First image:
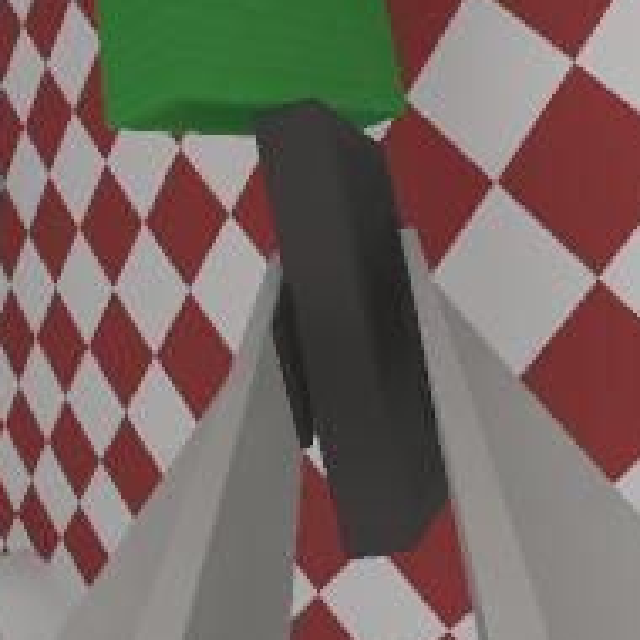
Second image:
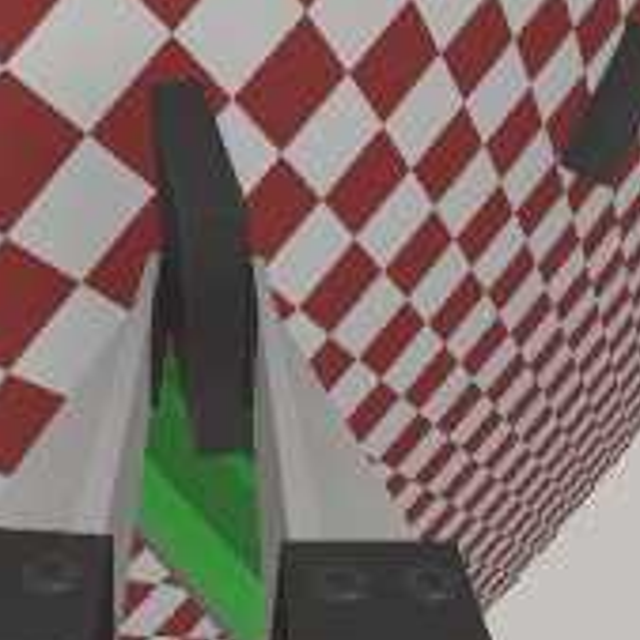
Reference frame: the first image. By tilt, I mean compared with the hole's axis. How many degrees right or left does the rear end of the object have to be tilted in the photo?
2.2° left.

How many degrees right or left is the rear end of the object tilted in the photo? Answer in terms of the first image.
2.2° right.

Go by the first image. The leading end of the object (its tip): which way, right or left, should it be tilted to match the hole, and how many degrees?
Right, 2.2°

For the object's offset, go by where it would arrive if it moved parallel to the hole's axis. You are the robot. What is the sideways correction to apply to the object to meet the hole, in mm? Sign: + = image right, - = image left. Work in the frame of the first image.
-8.8 mm

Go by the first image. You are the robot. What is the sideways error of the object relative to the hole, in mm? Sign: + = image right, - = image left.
+8.8 mm

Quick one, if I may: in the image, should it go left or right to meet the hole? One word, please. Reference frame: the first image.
left

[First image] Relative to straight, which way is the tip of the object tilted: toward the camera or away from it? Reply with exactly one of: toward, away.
away

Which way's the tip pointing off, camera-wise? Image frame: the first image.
Away from the camera.

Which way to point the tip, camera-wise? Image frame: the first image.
Toward the camera.

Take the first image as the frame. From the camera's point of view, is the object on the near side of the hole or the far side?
The far side.

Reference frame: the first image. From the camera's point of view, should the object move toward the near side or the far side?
Toward the near side.

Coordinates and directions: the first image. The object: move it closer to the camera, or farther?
Closer
